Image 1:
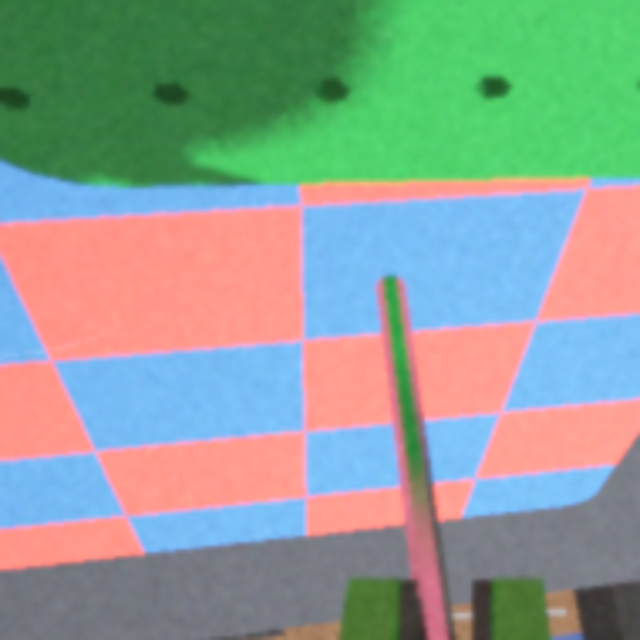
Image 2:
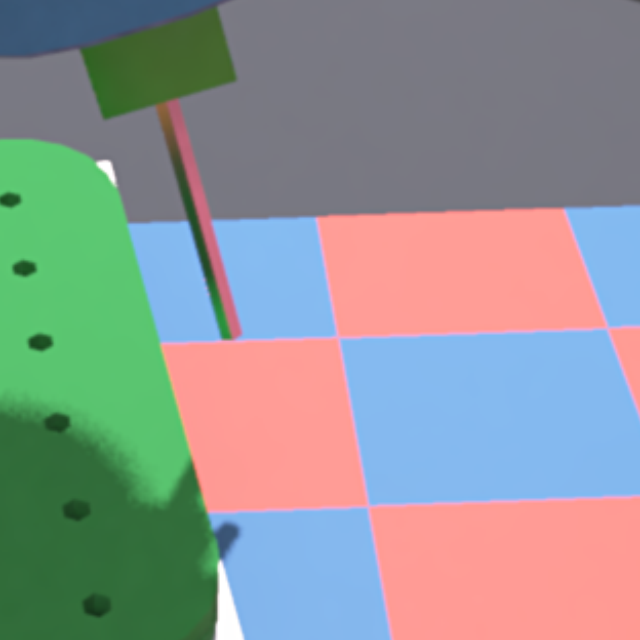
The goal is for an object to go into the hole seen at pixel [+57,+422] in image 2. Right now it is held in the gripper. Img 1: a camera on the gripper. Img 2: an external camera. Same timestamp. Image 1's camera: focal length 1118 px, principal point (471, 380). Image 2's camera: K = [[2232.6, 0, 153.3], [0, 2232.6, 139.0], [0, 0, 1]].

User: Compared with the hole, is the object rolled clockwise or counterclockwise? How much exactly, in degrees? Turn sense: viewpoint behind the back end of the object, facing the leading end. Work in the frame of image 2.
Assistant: 2° clockwise
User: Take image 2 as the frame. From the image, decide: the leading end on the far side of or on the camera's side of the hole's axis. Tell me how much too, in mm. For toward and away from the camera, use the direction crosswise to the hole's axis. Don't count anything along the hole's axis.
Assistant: 8.2 mm to the far side
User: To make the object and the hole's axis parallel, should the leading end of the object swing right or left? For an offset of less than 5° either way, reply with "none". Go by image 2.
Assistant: left
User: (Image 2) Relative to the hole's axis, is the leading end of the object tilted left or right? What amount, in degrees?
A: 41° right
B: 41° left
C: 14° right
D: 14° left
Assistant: C
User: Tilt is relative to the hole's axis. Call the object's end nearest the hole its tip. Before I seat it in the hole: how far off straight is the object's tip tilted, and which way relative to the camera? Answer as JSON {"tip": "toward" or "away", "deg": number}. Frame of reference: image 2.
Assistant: {"tip": "toward", "deg": 6}
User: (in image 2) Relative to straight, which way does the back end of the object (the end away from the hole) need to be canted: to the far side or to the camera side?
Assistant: Camera side
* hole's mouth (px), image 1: (332, 91)
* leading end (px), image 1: (389, 282)
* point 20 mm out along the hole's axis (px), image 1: (322, 262)
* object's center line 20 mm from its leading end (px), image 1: (408, 419)
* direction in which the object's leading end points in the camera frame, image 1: [-0.14, -0.80, 0.59]
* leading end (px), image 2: (231, 334)
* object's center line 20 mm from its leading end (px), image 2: (198, 215)
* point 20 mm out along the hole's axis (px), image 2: (54, 312)
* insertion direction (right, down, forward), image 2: [0.00, 0.80, 0.60]
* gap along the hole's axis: 8.6 mm
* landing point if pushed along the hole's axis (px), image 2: (229, 380)
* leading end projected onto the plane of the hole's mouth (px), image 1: (391, 220)
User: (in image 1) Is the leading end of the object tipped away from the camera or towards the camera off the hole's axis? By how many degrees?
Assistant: 14° away
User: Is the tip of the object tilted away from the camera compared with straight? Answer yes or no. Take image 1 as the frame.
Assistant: yes
